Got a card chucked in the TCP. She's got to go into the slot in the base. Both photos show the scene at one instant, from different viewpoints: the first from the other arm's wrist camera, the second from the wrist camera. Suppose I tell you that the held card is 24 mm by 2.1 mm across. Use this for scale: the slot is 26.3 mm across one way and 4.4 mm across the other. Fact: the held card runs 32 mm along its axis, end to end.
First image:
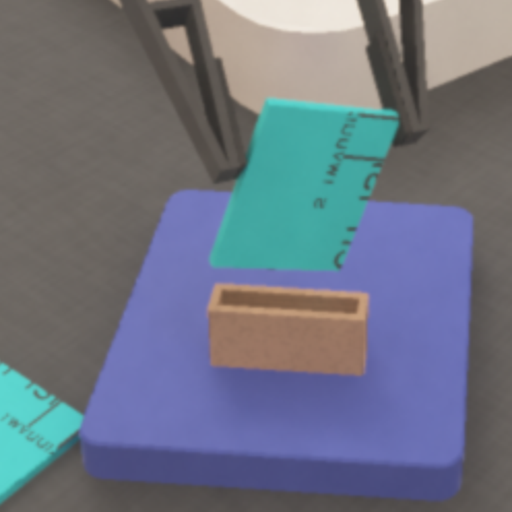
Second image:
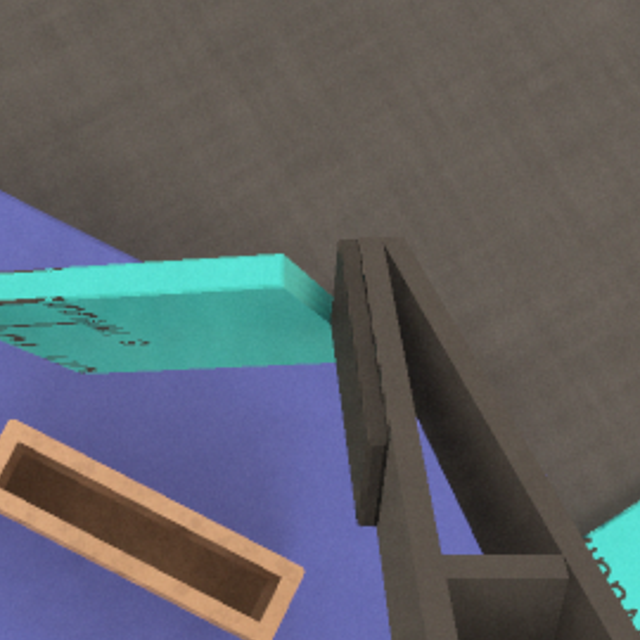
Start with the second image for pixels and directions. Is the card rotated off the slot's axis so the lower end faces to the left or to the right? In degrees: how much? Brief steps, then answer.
Lower end at (225, 354)
30 mm back along its center line: (106, 286)
If it were straight, that would be at (261, 288)
The difference has a component of 153.9 px to the left
At about 15.7 px/mm, that's 153.9 / 15.7 = 9.8 mm
Its tail end leans asin(9.8 / 30) = 19° that way, so its lower end points to the right
=> 19° right
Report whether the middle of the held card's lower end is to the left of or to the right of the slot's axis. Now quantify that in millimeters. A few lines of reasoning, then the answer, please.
Lower end at (225, 354), slot at (137, 531)
Gap along the axis ≈ 20.5 mm
Pushed straight in, it lands at (208, 386)
Its miss has a component of 71.7 px to the right
Scale that way ≈ 11.18 px/mm
Offset = 71.7 / 11.18 = 6.4 mm
=> 6.4 mm right
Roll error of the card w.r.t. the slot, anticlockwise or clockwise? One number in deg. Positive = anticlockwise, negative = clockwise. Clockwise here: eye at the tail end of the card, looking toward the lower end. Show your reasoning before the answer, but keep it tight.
Across its lower end, its midline runs from (225, 341) to (226, 367)
Matched to the slot, that would run from (231, 342) to (220, 366)
So it's rolled about 27° anticlockwise
=> 27
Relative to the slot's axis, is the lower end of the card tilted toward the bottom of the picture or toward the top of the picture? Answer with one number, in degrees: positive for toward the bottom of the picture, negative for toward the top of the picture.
1
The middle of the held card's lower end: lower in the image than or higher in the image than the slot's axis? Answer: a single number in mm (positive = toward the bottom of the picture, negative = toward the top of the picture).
-12.9
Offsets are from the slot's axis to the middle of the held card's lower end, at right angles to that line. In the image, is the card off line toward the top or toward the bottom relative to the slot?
Toward the top
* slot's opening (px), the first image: (288, 301)
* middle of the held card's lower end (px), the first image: (275, 266)
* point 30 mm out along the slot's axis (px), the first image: (287, 171)
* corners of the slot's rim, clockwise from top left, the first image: (221, 289), (359, 298), (357, 314), (217, 305)
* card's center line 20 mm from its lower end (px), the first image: (312, 168)
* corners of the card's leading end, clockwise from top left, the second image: (82, 348), (376, 334), (376, 361), (82, 374)
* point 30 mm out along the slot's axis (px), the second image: (149, 512)
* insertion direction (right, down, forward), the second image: [-0.02, 0.20, 0.98]
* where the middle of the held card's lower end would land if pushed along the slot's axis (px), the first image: (277, 356)
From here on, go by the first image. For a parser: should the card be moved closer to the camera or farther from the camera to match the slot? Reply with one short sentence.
It should be moved farther from the camera.
